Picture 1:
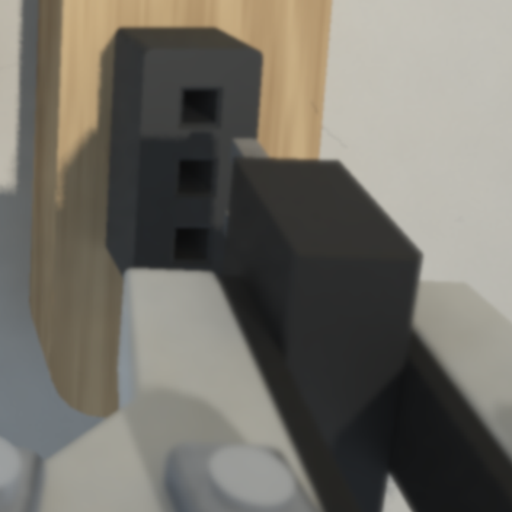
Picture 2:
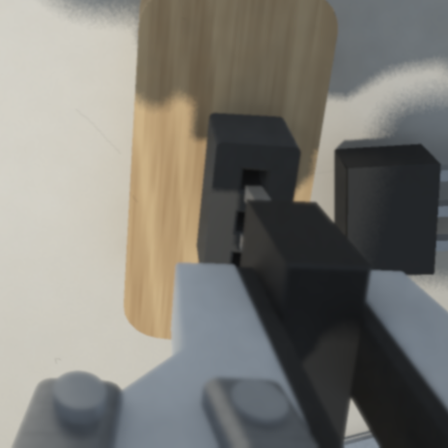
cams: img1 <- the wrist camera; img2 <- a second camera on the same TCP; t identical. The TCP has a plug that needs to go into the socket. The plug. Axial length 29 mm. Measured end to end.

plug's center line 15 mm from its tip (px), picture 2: (277, 295)
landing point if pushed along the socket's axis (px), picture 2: (241, 213)
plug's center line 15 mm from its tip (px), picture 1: (280, 302)
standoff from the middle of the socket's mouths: 8.3 mm
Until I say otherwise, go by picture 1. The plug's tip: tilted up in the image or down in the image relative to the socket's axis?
up
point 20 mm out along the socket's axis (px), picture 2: (270, 300)
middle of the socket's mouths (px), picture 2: (248, 223)
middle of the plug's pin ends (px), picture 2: (248, 240)
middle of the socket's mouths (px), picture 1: (196, 177)
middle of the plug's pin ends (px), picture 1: (235, 221)
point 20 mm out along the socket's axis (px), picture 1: (268, 252)
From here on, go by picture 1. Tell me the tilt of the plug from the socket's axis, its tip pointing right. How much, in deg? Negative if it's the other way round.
6
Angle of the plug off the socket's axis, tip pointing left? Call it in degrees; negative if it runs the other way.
-6
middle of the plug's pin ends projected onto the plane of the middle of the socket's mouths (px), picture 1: (208, 193)
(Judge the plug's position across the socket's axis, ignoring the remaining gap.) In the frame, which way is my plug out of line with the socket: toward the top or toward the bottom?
bottom
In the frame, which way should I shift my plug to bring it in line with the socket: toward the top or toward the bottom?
top
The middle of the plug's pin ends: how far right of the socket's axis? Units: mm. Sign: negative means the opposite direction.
1.4
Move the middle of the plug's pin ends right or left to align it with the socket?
left
